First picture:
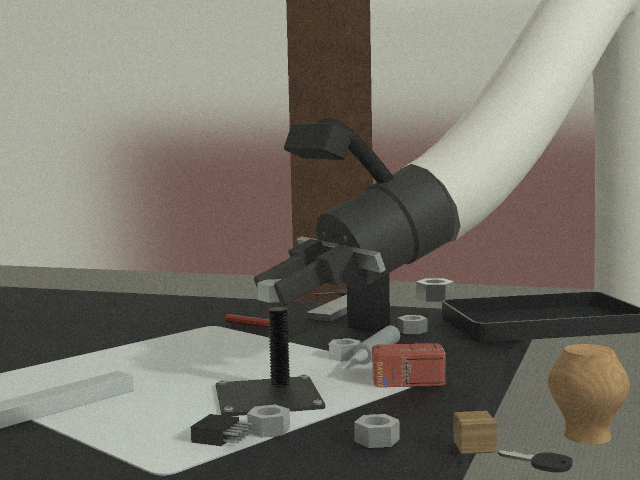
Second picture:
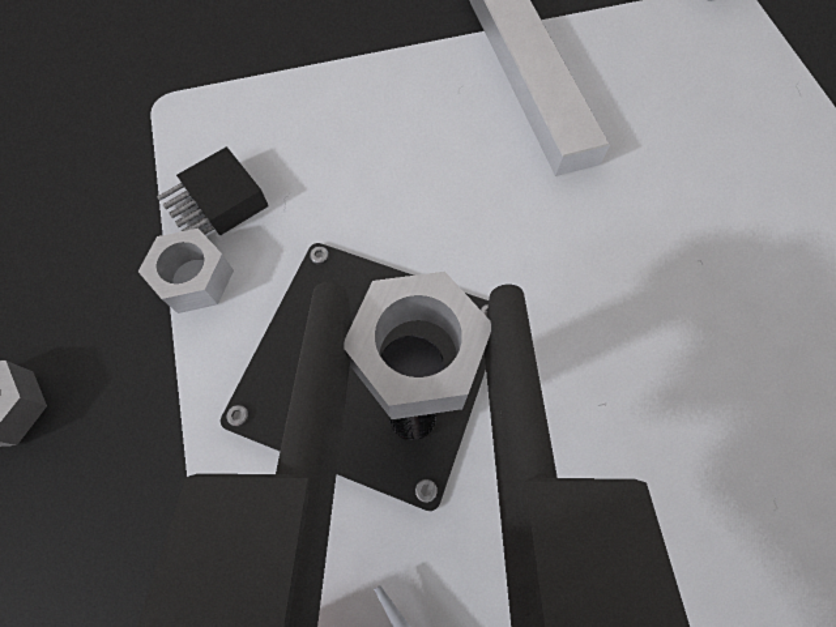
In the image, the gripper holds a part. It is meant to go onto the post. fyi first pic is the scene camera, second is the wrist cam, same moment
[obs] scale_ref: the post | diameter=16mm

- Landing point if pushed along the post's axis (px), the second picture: [417, 366]
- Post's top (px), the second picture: [411, 366]
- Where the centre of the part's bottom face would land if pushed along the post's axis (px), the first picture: [277, 308]
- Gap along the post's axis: 8 mm
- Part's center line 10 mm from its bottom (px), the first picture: [276, 286]
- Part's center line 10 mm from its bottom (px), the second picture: [418, 341]
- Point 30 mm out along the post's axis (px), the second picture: [410, 317]
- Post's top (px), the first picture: [278, 308]
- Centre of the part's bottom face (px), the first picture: [276, 299]
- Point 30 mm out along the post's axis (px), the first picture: [276, 271]
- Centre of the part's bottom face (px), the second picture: [418, 356]
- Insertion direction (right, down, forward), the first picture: [0.02, 0.99, 0.13]
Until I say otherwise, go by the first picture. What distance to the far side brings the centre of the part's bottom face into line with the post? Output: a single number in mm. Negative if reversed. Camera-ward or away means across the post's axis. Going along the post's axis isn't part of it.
-1
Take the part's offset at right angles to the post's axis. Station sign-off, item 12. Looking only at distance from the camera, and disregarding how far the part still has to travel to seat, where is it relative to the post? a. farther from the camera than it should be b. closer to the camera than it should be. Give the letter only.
a
